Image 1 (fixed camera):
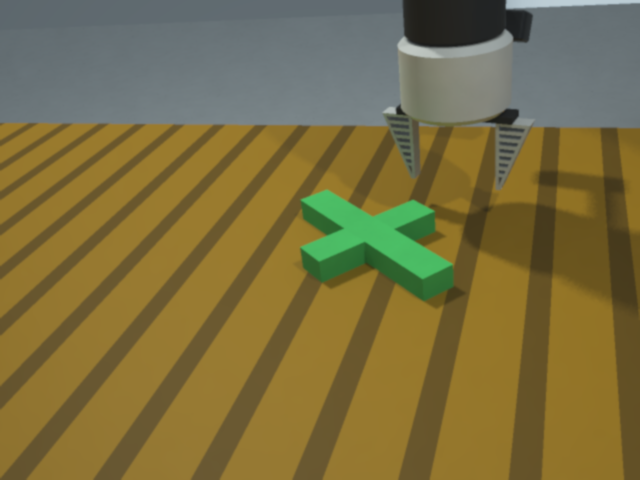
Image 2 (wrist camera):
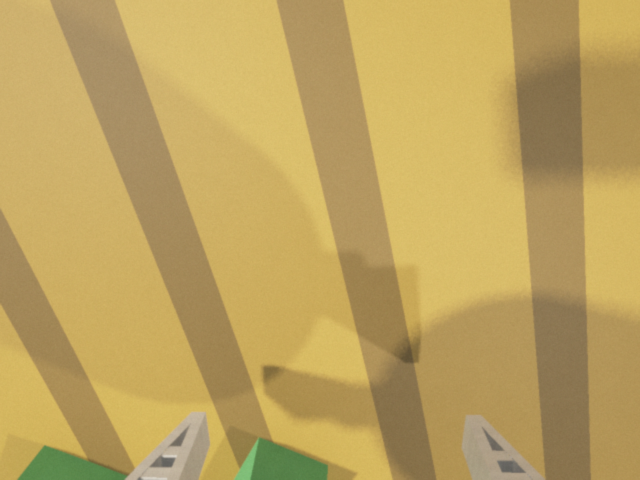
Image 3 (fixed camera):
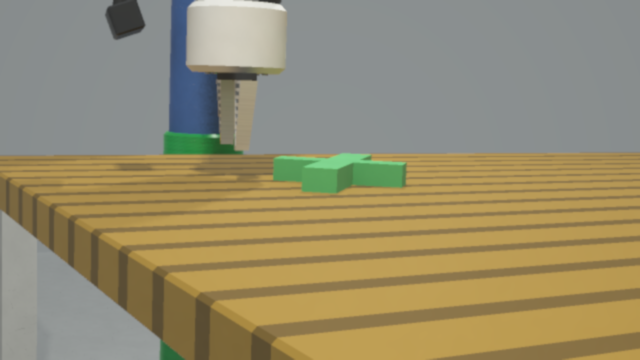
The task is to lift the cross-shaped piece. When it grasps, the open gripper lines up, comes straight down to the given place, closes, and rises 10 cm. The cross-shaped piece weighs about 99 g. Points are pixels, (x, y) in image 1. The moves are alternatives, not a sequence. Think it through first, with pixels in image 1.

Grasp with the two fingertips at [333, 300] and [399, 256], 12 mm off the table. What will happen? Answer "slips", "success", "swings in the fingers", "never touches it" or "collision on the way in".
Way in: a finger hits the cross-shaped piece at [408, 249].
Answer: collision on the way in

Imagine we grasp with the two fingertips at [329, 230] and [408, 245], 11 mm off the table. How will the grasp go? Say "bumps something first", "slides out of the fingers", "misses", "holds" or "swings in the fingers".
Way in: a finger hits the cross-shaped piece at [409, 241].
Answer: bumps something first
